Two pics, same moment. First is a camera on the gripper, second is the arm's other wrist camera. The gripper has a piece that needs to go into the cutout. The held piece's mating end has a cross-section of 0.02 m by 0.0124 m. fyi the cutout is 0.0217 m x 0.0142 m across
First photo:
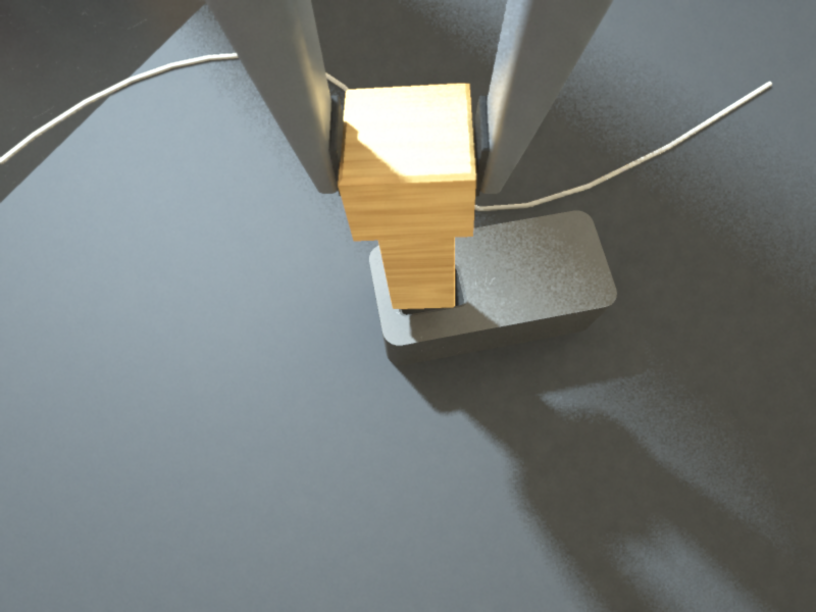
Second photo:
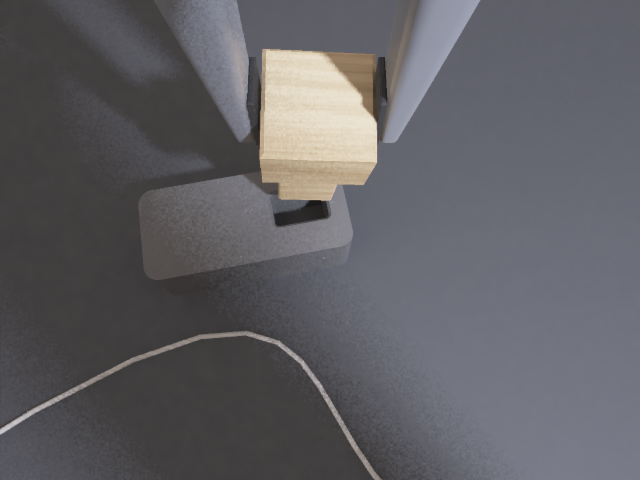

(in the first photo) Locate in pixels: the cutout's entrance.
[429, 289]
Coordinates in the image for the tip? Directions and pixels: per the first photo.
[423, 291]
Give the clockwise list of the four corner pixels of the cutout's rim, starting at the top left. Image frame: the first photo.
[395, 276], [456, 265], [465, 303], [402, 314]
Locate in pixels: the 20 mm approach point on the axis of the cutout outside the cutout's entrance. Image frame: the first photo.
[432, 266]
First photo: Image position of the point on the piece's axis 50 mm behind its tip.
[412, 188]
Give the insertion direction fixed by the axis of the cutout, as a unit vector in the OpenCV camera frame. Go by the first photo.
[0.00, 0.33, 0.94]
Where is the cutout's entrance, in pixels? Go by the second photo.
[299, 204]
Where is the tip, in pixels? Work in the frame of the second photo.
[305, 184]
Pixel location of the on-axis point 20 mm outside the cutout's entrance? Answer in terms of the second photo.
[297, 183]
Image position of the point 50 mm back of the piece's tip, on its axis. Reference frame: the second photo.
[314, 133]
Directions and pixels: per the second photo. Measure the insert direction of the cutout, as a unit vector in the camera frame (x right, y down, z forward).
[-0.01, 0.31, 0.95]
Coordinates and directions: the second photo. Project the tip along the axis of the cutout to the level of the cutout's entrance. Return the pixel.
[305, 194]
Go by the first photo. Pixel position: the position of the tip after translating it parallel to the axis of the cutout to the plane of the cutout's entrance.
[422, 302]
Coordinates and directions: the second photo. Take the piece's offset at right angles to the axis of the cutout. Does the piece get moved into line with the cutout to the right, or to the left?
left
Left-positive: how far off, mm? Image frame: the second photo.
-3 mm
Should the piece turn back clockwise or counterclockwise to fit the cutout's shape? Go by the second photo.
counterclockwise
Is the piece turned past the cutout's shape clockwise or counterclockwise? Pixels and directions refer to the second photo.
clockwise
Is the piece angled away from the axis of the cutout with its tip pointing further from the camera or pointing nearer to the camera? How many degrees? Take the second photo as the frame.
Further, 9°
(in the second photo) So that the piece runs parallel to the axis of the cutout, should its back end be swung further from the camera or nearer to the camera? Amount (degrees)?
Further, 9°
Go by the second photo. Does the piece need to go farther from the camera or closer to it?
Closer to the camera, by 4 mm.
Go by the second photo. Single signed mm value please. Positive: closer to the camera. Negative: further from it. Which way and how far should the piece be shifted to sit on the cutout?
4
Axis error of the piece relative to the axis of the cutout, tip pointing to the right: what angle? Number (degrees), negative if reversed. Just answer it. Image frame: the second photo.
-3
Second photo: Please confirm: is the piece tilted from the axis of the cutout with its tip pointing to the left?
Yes
